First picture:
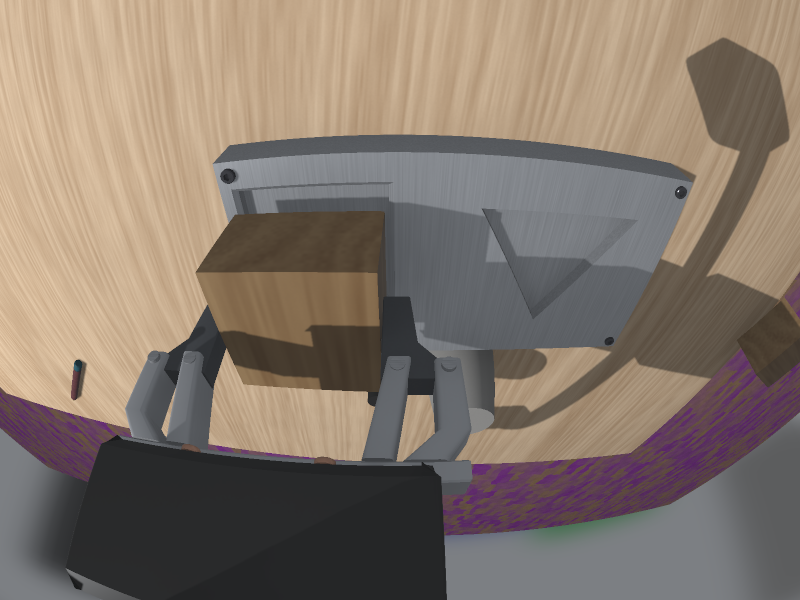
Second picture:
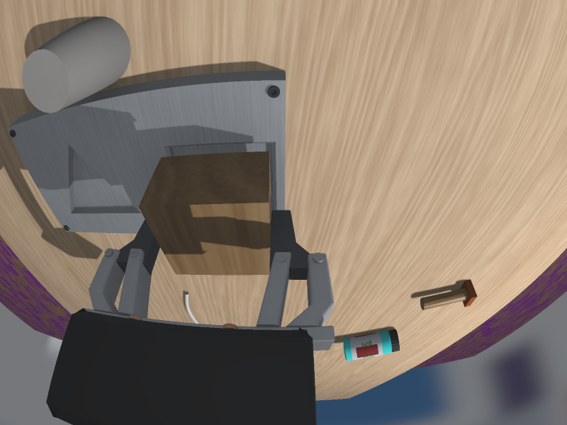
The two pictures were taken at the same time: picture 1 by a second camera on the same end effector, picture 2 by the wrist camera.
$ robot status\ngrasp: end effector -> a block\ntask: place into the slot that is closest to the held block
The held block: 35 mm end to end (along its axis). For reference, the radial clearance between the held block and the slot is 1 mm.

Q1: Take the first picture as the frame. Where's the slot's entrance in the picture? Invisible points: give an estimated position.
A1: (318, 251)

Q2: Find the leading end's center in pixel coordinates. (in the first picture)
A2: (315, 274)

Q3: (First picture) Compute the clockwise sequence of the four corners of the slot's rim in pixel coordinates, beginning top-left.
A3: (236, 193), (388, 186), (390, 302), (267, 302)

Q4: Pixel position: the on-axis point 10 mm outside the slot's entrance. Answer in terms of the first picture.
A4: (314, 266)

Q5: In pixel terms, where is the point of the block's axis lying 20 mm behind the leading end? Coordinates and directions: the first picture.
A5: (305, 308)

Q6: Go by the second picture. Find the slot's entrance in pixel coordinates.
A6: (224, 188)

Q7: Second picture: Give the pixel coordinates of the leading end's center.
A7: (221, 194)

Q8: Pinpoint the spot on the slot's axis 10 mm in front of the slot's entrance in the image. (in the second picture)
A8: (221, 199)

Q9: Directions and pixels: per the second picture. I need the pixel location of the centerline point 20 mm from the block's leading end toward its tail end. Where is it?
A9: (216, 221)

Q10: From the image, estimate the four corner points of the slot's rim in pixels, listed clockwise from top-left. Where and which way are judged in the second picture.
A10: (167, 149), (271, 145), (273, 221), (189, 221)

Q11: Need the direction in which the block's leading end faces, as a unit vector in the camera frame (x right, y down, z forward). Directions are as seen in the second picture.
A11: [-0.03, -0.75, 0.66]

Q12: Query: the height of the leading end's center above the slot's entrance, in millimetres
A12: 10 mm

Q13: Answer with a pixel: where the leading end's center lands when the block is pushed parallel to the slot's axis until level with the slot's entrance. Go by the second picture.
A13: (223, 183)

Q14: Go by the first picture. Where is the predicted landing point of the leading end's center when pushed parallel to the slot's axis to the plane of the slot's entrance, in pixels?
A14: (319, 258)

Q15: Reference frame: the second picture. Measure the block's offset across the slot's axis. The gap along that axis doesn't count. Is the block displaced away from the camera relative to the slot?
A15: No

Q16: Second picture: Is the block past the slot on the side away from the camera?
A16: No

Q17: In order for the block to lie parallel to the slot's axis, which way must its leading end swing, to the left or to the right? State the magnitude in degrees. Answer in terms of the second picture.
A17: right, 2 deg

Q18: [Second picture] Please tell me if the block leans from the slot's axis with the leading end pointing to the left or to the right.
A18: left

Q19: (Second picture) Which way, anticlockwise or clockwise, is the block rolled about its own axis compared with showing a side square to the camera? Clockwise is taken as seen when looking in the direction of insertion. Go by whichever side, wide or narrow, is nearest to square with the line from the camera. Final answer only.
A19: anticlockwise

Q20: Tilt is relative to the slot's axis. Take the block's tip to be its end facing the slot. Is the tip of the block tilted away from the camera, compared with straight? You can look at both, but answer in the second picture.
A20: No

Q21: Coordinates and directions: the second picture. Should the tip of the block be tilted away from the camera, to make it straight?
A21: Yes
